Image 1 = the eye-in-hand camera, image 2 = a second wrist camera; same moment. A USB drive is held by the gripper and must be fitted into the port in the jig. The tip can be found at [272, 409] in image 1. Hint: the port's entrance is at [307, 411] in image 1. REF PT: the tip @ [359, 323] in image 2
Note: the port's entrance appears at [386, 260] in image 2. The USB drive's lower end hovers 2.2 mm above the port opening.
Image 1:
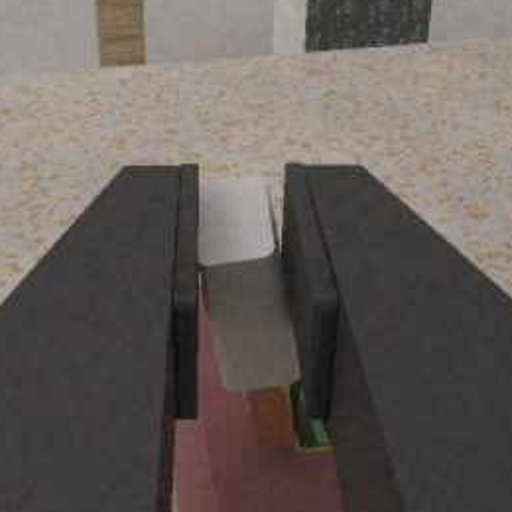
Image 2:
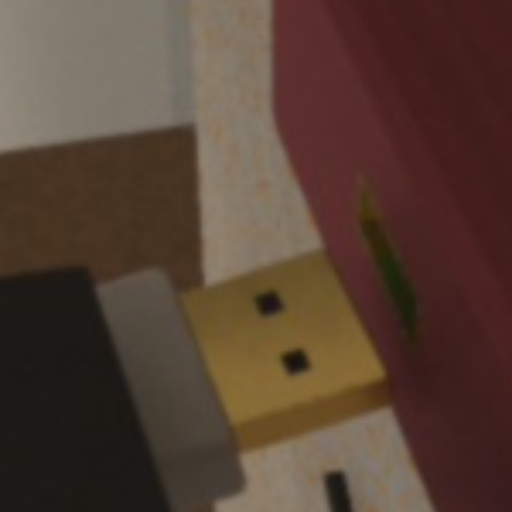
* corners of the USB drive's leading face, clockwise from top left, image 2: [324, 244], [390, 375], [396, 406], [331, 276]
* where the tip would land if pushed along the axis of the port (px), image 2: [390, 319]

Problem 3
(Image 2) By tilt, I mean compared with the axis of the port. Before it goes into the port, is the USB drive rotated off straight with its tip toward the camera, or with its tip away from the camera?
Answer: It's rotated with its tip toward the camera.

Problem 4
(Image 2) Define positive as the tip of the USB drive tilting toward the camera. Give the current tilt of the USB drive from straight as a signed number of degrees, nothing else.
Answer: 6

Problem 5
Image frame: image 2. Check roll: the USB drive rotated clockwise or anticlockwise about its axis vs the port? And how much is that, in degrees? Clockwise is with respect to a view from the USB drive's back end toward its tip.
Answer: 8° clockwise

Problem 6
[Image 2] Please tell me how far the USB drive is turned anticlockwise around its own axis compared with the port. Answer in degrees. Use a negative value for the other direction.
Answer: -8
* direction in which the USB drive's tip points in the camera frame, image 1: [0.20, 0.83, 0.52]
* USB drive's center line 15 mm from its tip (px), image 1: [254, 318]

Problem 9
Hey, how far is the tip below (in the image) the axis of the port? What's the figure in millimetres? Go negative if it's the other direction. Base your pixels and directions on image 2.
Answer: 4

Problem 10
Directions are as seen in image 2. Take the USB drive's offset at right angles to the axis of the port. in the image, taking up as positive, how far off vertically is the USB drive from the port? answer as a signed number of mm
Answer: -4 mm

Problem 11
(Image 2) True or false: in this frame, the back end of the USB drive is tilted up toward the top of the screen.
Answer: False

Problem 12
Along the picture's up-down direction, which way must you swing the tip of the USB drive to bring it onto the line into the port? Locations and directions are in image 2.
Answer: Downward
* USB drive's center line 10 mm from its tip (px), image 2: [230, 366]

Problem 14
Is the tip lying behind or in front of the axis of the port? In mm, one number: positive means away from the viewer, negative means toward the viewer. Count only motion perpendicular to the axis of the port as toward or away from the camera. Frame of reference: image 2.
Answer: 3

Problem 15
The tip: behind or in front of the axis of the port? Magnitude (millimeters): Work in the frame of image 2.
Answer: 3 mm behind
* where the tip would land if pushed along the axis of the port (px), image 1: [272, 422]
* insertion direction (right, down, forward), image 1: [0.02, 0.90, 0.44]
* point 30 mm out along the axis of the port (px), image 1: [321, 201]

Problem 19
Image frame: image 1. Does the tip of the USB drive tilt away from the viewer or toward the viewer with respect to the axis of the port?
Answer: away

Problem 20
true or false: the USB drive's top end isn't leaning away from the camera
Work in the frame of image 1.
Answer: true
